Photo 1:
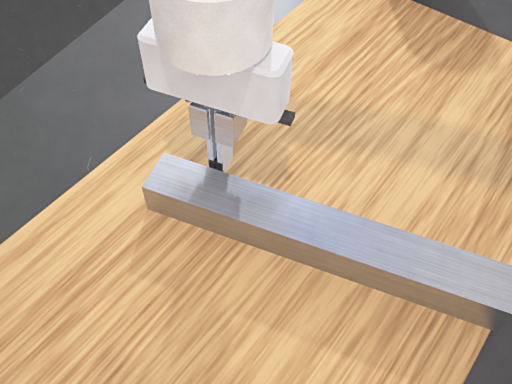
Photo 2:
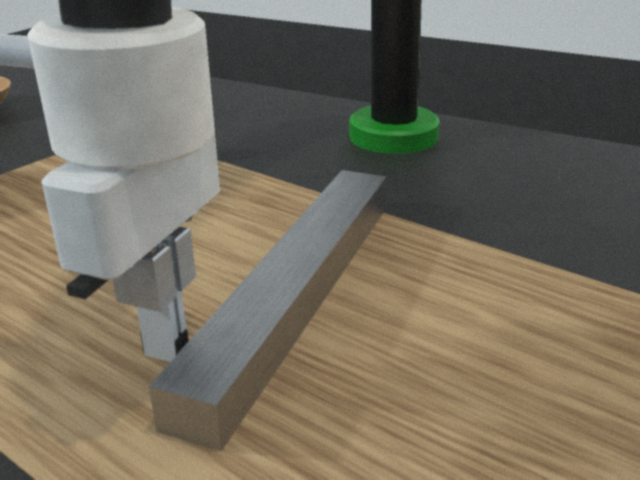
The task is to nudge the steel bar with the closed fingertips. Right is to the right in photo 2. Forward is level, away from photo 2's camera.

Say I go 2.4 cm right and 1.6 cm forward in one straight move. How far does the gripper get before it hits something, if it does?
About 1.1 cm
